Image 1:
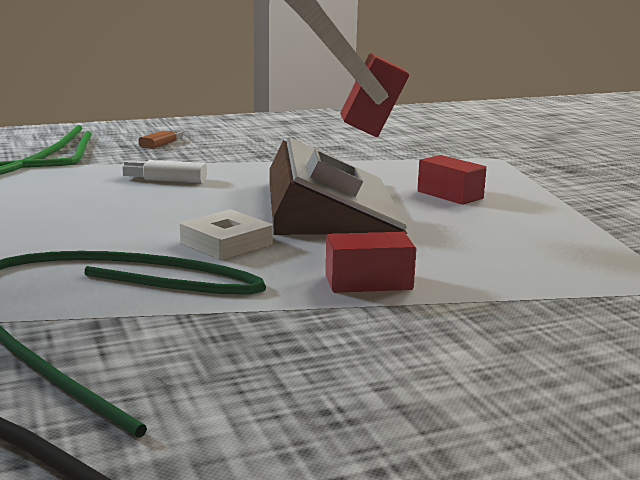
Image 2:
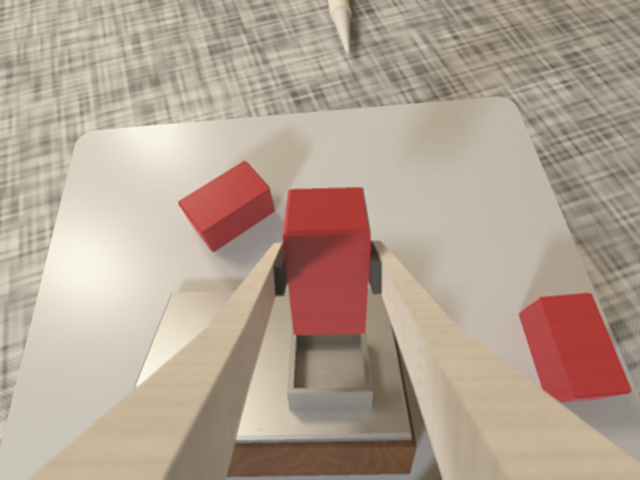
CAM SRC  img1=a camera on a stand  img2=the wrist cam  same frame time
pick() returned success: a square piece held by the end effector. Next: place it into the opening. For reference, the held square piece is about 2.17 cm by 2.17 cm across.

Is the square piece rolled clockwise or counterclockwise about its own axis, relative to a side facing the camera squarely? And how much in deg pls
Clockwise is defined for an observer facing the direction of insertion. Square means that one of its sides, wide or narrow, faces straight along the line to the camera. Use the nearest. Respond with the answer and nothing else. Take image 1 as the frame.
counterclockwise, 12°
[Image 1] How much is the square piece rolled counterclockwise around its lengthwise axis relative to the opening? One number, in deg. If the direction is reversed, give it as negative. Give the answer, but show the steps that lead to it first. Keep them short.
Across its leading end, its midline runs from (342,119) to (373,133)
Matched to the opening, that would run from (342,119) to (373,133)
So it's rolled about 0°
Final answer: 0
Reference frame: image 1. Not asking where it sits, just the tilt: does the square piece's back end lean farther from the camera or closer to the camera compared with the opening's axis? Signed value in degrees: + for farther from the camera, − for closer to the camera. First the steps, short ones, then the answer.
If it were straight, the square piece would be seen about 82° from end-on
It's seen about 82° from end-on
Its back end leans 82 - 82 = 0°
Final answer: 0
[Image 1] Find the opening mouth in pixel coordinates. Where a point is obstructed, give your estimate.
(338,164)
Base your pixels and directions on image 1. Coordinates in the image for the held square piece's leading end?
(358,126)
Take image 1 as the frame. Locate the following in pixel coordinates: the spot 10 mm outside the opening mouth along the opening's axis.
(346,149)
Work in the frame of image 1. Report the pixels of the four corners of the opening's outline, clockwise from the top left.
(317,150), (355,167), (360,178), (321,161)
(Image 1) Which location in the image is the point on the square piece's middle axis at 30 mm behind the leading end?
(381,78)
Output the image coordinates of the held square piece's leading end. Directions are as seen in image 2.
(328,309)
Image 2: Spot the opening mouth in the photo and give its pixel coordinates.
(328,356)
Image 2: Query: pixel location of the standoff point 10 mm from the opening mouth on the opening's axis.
(328,339)
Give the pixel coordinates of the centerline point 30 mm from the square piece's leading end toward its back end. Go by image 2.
(326,236)
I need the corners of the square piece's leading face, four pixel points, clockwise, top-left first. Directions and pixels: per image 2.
(299,288), (357,287), (361,333), (296,334)
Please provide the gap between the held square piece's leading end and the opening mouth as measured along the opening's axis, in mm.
25.0 mm
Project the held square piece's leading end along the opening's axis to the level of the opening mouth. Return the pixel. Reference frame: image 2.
(329,356)
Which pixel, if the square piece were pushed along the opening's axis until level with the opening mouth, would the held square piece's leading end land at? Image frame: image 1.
(339,164)
